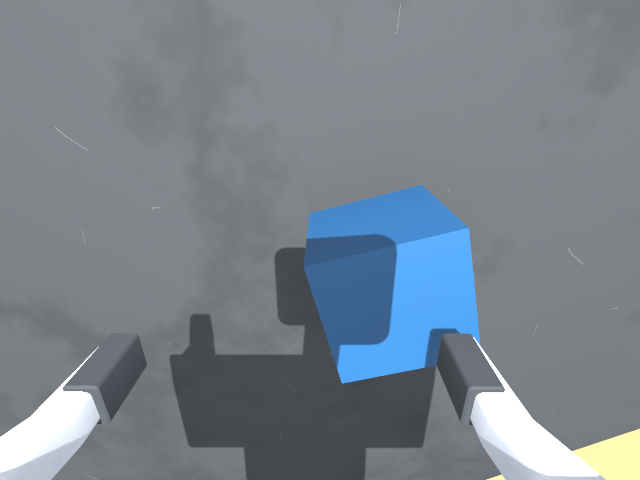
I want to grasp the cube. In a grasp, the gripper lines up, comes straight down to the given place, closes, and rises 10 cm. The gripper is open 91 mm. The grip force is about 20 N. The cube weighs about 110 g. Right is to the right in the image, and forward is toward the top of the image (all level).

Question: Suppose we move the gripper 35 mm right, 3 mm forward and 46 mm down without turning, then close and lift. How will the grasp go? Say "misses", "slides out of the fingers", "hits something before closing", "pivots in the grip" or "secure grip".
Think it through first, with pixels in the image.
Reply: Open fingertips: [275, 268] and [487, 268]
Their height above the table: 13 mm
Way in: clear.
The fingers overlap it by 37 mm from their tips.
Width at the pads: 53 mm
Once gripped, the pads press on it about 15° from head-on.
Weight: about 110 g
Center of mass: [385, 276], 3 mm horizontally from the middle of where it's gripped
The pads can hold that.
Answer: secure grip
